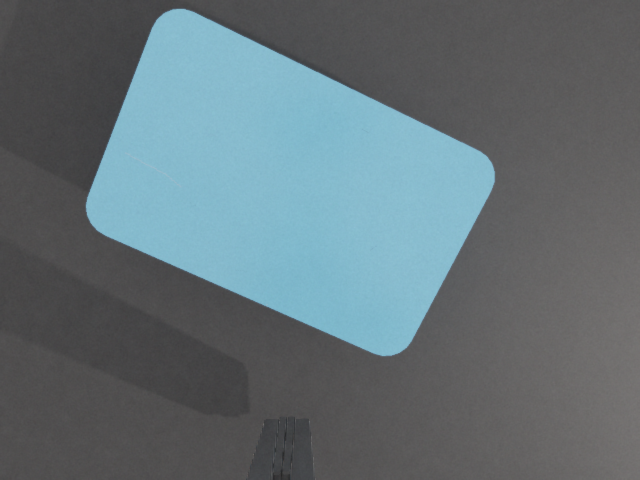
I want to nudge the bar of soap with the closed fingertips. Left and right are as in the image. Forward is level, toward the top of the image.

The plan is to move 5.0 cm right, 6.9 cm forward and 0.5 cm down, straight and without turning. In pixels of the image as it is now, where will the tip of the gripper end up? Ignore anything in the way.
[461, 212]

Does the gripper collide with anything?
Yes
